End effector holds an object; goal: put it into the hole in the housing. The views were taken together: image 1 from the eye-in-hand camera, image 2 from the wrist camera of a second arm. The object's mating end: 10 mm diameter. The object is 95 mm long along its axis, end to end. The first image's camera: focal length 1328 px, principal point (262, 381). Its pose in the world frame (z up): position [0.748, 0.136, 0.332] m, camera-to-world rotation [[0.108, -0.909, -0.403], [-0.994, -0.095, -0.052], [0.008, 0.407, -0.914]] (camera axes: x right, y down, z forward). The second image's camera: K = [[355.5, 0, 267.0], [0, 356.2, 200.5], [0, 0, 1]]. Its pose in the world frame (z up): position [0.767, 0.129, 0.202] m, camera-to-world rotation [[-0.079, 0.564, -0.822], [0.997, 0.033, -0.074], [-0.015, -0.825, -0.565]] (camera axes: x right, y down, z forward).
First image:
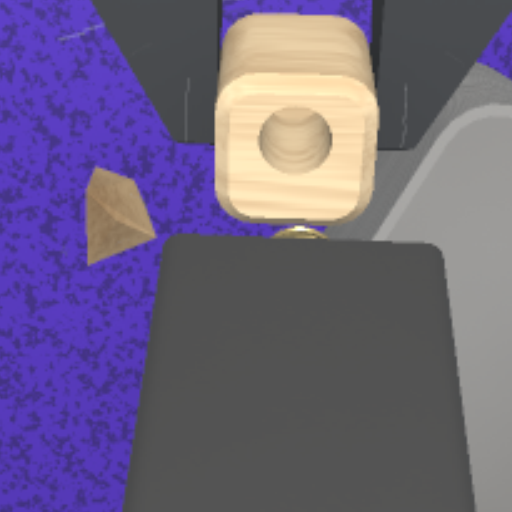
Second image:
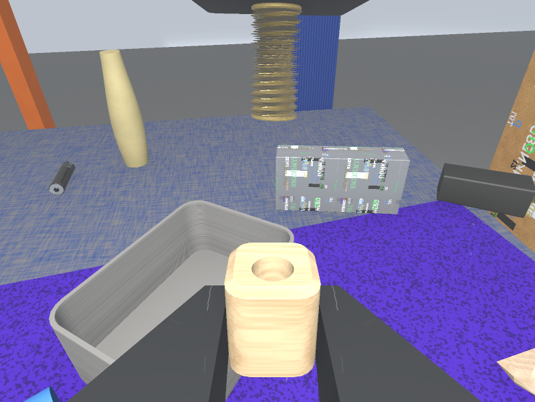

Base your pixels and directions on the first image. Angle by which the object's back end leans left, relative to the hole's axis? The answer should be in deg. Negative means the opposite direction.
1
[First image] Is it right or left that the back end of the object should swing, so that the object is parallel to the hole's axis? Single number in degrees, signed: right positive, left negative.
1
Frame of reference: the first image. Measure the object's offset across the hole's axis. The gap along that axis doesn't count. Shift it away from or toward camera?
Away
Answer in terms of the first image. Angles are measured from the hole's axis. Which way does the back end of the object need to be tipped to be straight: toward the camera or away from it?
The back end needs to be tipped toward the camera.
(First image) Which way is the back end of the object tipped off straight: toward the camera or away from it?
The back end is tipped away from the camera.
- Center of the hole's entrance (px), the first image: (295, 140)
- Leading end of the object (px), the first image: (299, 258)
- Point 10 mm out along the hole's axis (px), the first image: (296, 169)
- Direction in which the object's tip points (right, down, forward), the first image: [0.03, -0.59, 0.81]
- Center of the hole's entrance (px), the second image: (272, 268)
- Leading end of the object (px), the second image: (273, 117)
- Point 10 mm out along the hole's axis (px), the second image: (273, 234)
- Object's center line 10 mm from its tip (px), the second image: (275, 67)
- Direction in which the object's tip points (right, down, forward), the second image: [-0.02, 0.93, 0.38]
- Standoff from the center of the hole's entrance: 39.4 mm
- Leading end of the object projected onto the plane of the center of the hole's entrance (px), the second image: (272, 272)
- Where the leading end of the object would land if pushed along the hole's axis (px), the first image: (296, 130)
